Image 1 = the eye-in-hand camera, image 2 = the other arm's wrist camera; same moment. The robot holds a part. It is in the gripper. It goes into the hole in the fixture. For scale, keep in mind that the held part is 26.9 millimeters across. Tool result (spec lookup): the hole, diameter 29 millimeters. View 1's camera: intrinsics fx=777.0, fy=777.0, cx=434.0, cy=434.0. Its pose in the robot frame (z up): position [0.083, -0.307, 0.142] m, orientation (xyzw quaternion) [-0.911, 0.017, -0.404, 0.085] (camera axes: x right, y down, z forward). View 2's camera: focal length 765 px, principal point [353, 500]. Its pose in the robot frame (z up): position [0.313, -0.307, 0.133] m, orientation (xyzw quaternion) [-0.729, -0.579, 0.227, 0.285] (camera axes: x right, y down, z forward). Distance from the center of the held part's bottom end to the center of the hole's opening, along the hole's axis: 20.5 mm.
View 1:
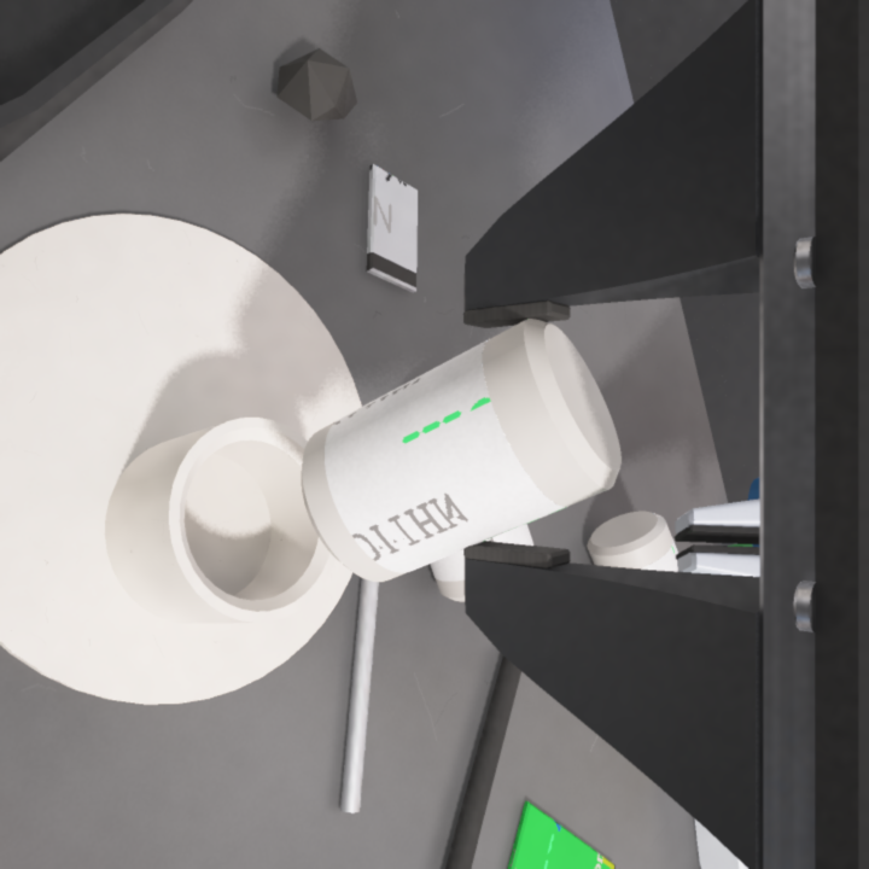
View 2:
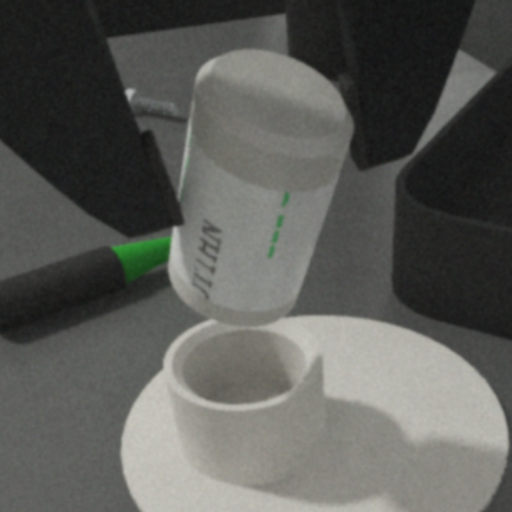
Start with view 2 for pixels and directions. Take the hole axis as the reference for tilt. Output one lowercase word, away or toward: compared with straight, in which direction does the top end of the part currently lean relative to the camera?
toward
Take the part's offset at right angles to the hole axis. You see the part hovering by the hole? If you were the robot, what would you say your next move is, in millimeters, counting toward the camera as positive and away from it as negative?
-2 mm
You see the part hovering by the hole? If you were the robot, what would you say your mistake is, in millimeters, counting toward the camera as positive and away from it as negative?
+2 mm
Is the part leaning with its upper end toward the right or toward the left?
Its upper end is leaning toward the right.
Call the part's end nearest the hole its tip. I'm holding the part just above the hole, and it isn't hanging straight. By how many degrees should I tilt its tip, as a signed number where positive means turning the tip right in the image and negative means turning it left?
16°
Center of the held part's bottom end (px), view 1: [348, 507]
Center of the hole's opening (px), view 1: [263, 517]
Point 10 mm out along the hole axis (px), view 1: [297, 512]
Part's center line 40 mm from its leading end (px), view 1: [564, 405]
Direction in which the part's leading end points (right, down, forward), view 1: [-0.82, 0.40, 0.40]
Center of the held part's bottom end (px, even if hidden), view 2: [232, 285]
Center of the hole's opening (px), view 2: [243, 358]
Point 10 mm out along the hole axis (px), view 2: [238, 321]
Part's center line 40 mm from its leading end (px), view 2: [275, 110]
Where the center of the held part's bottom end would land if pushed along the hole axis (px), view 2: [243, 364]
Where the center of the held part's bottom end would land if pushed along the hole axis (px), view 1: [273, 519]
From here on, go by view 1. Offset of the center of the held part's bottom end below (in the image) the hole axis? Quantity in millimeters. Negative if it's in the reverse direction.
1
